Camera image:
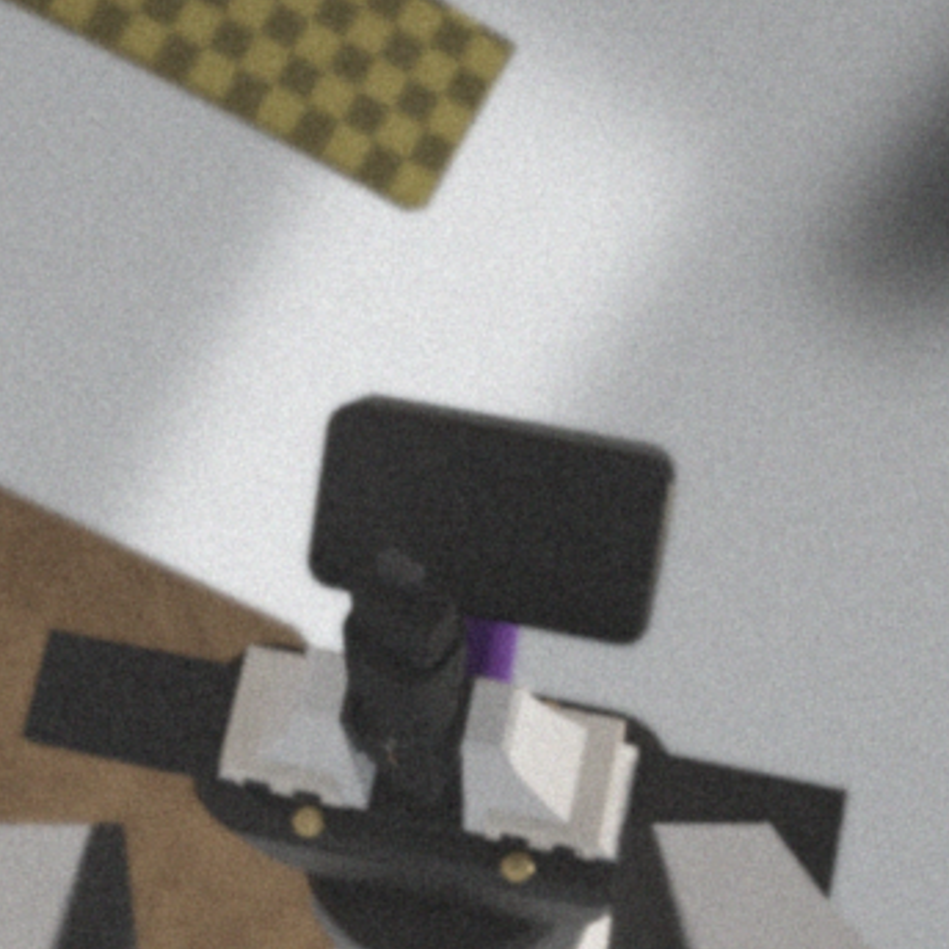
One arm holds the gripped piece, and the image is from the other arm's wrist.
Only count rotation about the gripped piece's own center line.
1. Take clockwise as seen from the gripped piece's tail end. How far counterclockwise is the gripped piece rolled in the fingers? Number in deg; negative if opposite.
24.2
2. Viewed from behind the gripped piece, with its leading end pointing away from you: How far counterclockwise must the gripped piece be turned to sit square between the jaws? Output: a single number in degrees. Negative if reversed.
-24.2
